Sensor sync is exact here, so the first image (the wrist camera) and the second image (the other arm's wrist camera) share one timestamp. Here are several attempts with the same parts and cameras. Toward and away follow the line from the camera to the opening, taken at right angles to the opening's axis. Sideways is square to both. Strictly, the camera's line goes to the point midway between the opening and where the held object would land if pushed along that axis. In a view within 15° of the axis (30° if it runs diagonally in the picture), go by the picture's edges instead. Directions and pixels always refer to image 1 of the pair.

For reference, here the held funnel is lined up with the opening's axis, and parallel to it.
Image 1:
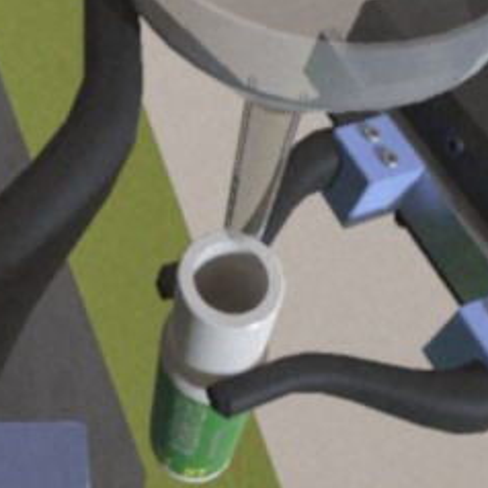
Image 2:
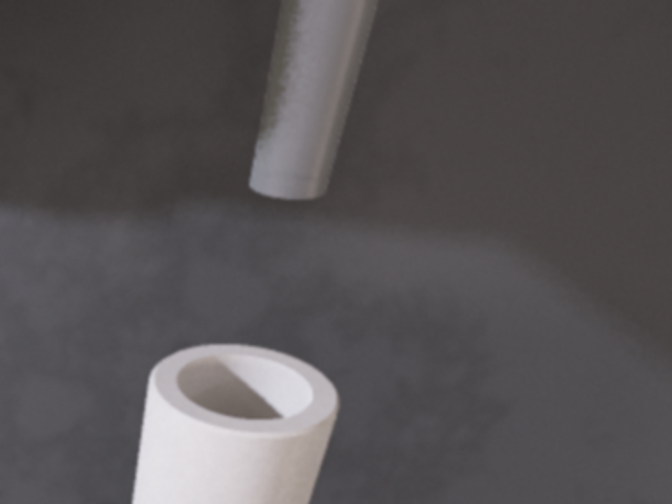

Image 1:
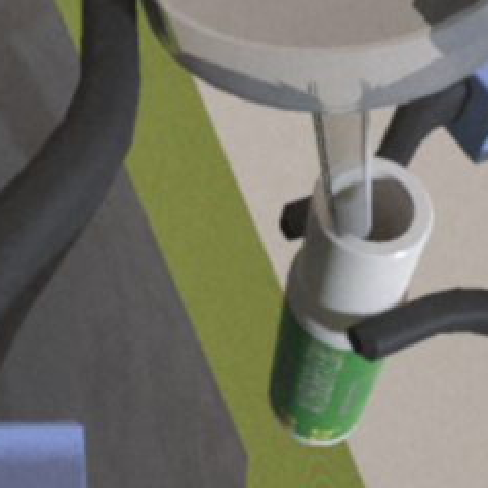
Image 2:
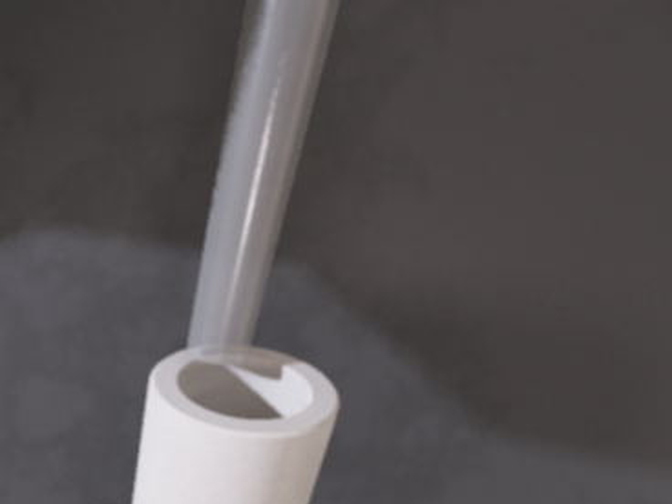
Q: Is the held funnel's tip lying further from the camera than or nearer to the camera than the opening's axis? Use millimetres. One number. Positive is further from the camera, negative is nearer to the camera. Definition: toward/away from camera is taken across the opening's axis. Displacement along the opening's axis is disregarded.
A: -6
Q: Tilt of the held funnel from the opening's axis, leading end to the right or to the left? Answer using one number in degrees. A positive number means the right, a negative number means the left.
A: 8.7
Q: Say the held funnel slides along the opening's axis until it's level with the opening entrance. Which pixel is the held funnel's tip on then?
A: [349, 225]

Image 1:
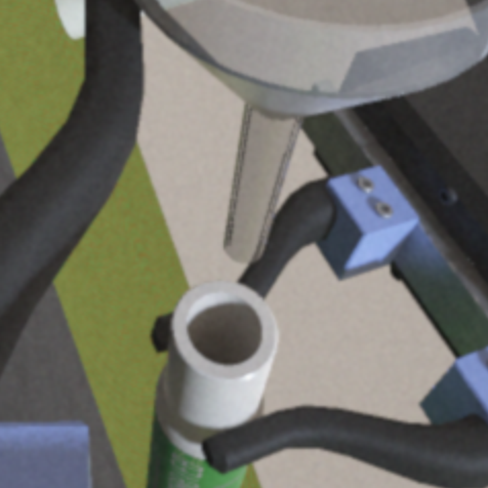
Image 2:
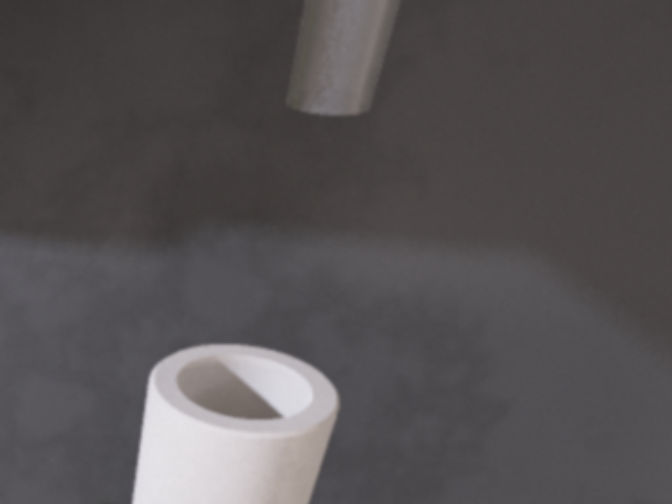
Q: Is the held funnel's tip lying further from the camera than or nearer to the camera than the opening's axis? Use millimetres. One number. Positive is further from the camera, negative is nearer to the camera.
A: 2
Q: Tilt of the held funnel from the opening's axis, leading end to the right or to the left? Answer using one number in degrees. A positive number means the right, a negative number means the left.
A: -0.4
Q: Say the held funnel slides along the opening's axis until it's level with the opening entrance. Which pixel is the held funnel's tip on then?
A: [227, 319]

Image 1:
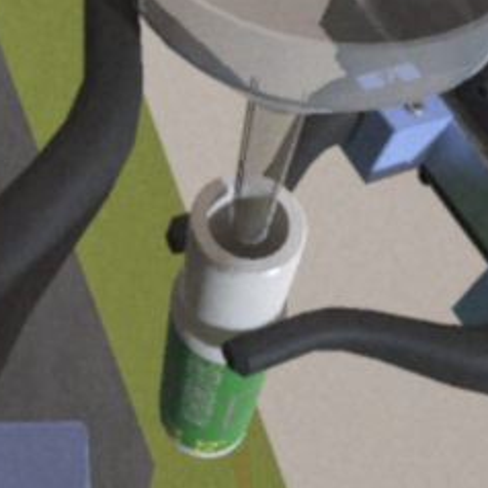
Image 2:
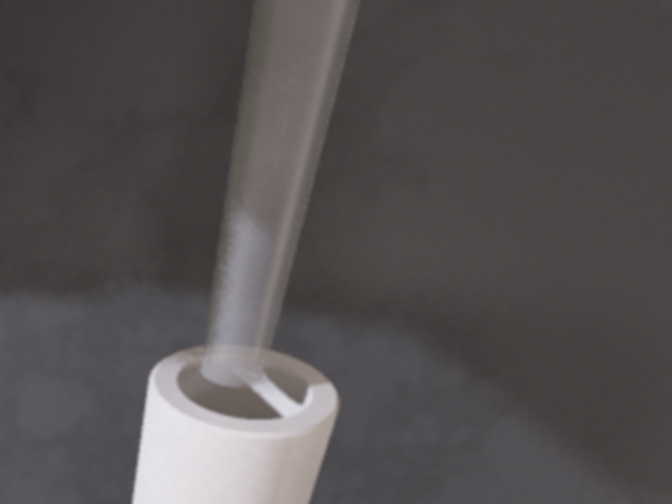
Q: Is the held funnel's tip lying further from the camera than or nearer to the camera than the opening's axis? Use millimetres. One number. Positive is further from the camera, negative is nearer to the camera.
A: -2
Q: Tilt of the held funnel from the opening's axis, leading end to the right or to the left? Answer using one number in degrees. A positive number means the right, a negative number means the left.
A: 0.1
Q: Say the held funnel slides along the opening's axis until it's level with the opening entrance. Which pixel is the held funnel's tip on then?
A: [247, 229]

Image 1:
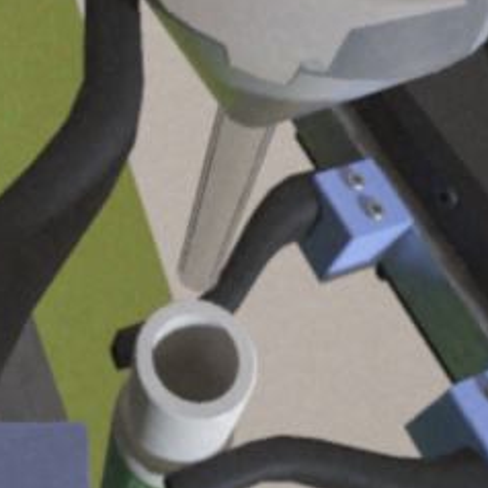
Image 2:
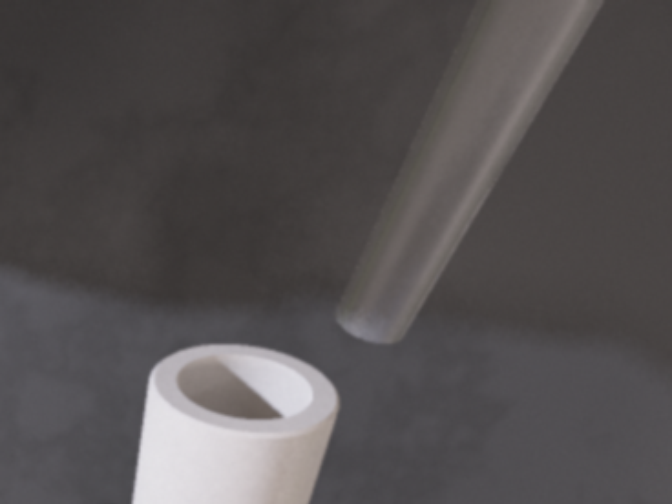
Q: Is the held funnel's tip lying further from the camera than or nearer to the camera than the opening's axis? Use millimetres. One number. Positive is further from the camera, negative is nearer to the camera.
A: 10
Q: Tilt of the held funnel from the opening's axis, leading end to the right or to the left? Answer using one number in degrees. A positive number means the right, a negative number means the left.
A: -0.5
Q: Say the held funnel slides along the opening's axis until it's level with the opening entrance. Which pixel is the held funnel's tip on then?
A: [190, 296]
